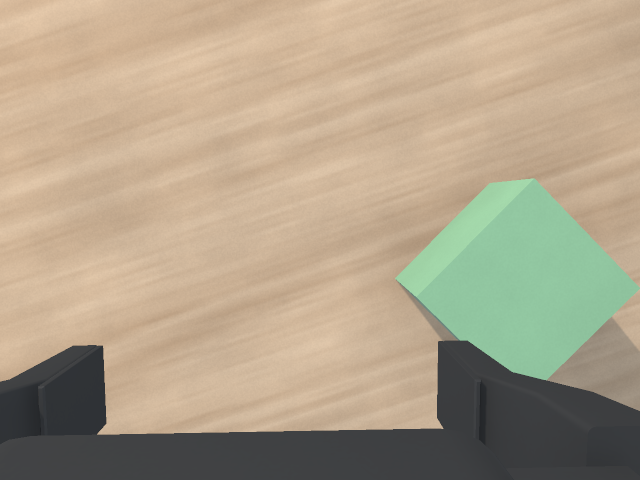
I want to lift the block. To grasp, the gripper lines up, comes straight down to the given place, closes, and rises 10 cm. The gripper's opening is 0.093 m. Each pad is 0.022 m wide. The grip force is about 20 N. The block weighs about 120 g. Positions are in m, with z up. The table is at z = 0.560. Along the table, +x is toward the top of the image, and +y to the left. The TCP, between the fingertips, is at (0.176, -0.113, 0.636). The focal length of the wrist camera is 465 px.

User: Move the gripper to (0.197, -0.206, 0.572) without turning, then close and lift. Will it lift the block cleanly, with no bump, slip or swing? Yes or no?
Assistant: Yes

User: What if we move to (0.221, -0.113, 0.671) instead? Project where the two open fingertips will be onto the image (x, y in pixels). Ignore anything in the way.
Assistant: (19, 227) and (490, 224)

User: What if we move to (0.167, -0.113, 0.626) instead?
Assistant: (120, 400) and (427, 395)

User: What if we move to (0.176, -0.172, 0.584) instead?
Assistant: (314, 331) and (547, 328)
